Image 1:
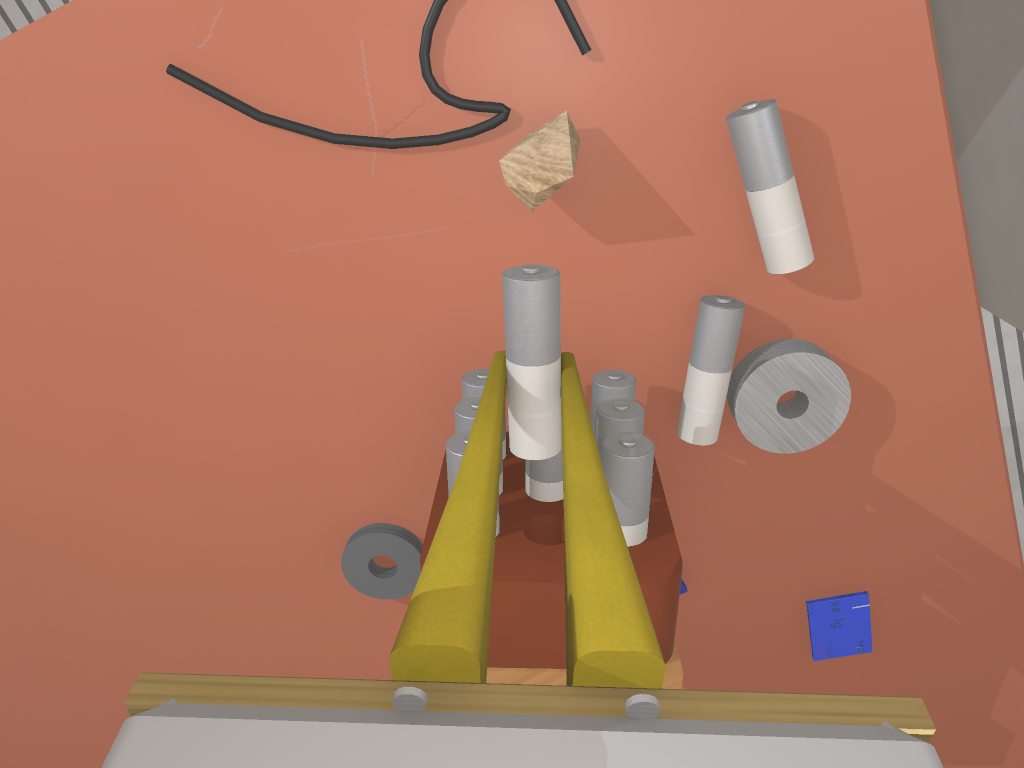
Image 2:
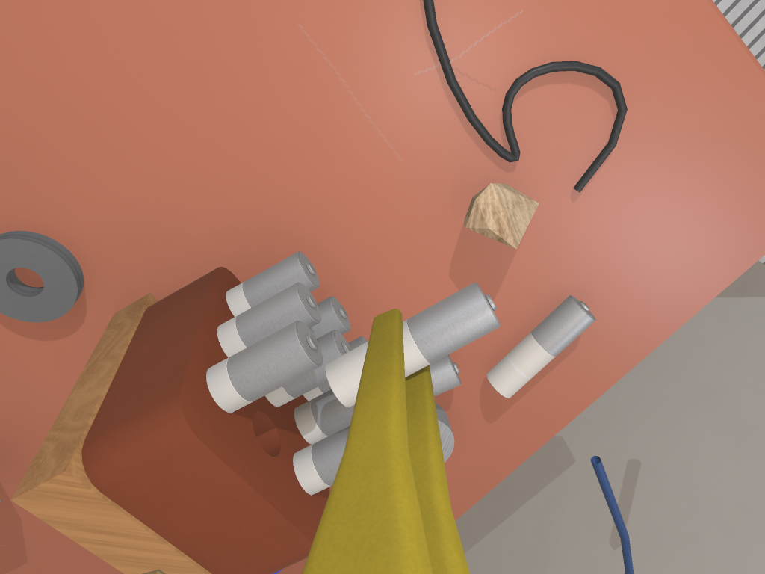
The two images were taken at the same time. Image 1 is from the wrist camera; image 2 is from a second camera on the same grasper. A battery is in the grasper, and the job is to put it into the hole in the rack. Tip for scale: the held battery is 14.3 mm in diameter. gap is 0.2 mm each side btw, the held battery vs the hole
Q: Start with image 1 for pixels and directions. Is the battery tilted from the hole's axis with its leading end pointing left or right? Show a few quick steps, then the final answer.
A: Leading end at (535, 447)
50 mm back along its center line: (531, 271)
If it were straight, that would be at (536, 271)
The difference has a component of 5.4 px left
At about 4.06 px/mm, that's 5.4 / 4.06 = 1.3 mm
Its back end leans asin(1.3 / 50) = 1° that way, so its leading end points right
So: right
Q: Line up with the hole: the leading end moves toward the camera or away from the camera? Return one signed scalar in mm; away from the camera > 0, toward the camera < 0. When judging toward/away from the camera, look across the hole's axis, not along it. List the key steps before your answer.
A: Image 1: leading end at (535, 447), hole at (548, 529)
Image 2: leading end at (337, 385), hole at (267, 433)
Let g be the gap along the axis, d the offset away from image 1's camera, and s the offset to the right in image 1
s ≈ -3.9 mm
In image 1 it looks 22.0 mm out along the axis: 0.8 g + 0.6 d + 0.01 s = 22.0
In image 2 it looks -3.1 mm across the axis (down is positive): -0.62 d + 0.79 s = -3.1
Solving: g = 27.5 mm, d = 0.0 mm
So: 0.0
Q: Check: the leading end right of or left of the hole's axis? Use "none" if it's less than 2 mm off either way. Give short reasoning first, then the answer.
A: Leading end at (535, 447), hole at (548, 529)
Gap along the axis ≈ 27.3 mm
Pushed straight in, it lands at (535, 529)
Its miss has a component of 13.3 px left
Scale that way ≈ 3.43 px/mm
Offset = 13.3 / 3.43 = 3.9 mm
So: left
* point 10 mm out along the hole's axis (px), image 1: (548, 500)
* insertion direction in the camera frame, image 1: [0.01, 0.90, 0.43]
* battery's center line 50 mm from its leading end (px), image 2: (488, 303)
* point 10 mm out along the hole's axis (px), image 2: (295, 419)
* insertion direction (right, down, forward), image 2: [-0.87, 0.47, 0.14]
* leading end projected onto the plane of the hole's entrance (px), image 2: (259, 425)
